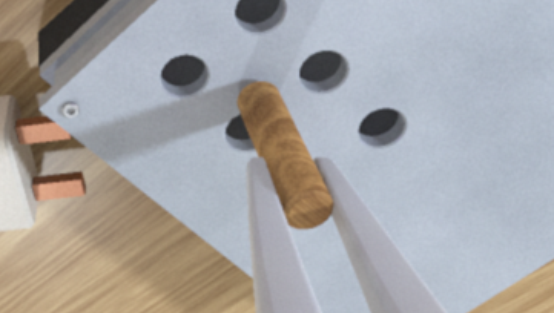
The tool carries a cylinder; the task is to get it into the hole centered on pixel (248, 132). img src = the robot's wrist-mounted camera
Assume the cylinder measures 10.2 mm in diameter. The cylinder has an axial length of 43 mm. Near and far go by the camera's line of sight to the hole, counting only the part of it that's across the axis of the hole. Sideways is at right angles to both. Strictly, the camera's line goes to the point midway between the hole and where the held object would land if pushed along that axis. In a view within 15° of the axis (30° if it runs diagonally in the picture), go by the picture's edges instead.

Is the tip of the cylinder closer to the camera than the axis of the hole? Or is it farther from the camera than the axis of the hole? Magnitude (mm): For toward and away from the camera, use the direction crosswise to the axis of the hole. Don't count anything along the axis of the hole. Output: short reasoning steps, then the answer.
Leading end at (257, 97), hole at (248, 132)
Gap along the axis ≈ 1.3 mm
Pushed straight in, it lands at (256, 94)
Its miss has a component of 33.4 px closer to the camera
Scale that way ≈ 3.41 px/mm
Offset = 33.4 / 3.41 = 9.8 mm
=> 9.8 mm closer

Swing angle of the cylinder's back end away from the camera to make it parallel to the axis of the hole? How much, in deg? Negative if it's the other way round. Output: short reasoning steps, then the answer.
If it were straight, the cylinder would be seen about 33° from end-on
It's seen about 36° from end-on
Its back end leans 36 - 33 = 3° farther from the camera, so its leading end points closer to the camera
=> -3

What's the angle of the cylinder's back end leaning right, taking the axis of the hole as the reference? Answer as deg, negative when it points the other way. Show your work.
Leading end at (257, 97)
30 mm back along its center line: (291, 173)
If it were straight, that would be at (284, 169)
The difference has a component of 5.3 px right
At about 4.85 px/mm, that's 5.3 / 4.85 = 1.1 mm
Its back end leans asin(1.1 / 30) = 2° that way, so its leading end points left
=> 2

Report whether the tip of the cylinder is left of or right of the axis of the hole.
Right

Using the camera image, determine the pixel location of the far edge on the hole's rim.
(254, 149)

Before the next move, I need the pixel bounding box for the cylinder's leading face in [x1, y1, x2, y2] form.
[240, 82, 274, 111]
